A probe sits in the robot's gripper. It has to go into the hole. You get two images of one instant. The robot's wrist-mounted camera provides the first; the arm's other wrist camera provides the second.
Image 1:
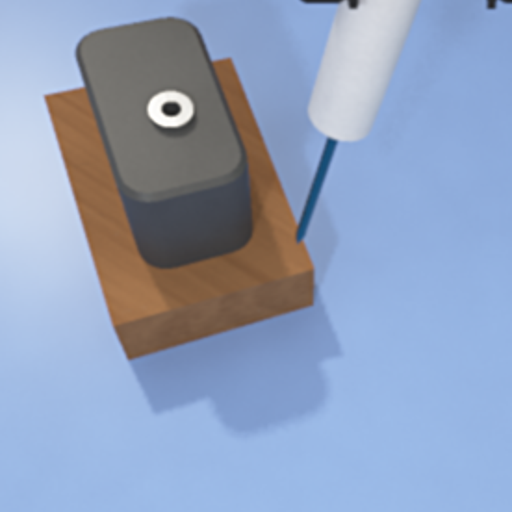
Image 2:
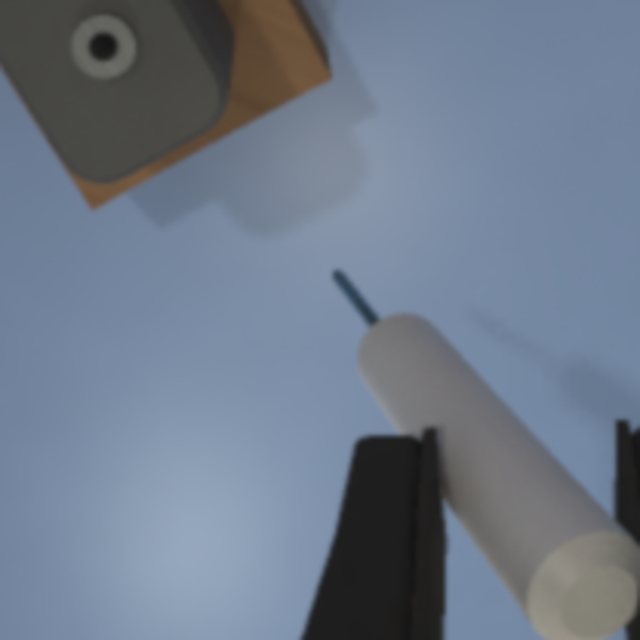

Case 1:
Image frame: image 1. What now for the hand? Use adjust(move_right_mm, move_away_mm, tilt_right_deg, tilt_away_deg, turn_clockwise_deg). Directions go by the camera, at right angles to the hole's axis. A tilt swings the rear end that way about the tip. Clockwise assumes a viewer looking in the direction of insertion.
adjust(-21.5, 39.0, -12, -5, 0)
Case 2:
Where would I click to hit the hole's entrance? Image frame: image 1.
(171, 108)
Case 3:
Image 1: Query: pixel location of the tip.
(297, 243)
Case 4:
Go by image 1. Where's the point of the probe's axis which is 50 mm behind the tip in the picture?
(364, 45)
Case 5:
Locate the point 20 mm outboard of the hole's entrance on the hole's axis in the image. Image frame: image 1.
(157, 42)
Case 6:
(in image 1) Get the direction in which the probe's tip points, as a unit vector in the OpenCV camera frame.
[-0.34, 0.50, 0.79]
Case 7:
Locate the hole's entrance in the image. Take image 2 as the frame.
(103, 46)
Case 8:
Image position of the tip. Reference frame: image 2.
(334, 270)
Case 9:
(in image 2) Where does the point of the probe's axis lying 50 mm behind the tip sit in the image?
(438, 404)
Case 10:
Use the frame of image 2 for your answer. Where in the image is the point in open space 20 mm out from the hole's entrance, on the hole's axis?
(82, 89)
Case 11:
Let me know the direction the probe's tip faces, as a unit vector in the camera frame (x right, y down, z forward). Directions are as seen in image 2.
[-0.40, -0.31, 0.86]
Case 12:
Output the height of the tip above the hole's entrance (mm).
8 mm
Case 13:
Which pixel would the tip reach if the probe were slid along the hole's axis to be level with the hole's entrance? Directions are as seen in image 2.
(331, 248)
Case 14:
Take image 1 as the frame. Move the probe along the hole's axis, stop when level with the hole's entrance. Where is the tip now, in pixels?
(297, 262)
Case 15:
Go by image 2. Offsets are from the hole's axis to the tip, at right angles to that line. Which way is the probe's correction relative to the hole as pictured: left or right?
Left
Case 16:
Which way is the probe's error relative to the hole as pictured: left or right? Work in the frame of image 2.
Right
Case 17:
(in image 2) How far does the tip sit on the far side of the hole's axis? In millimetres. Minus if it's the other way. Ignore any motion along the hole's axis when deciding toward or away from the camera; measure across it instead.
27
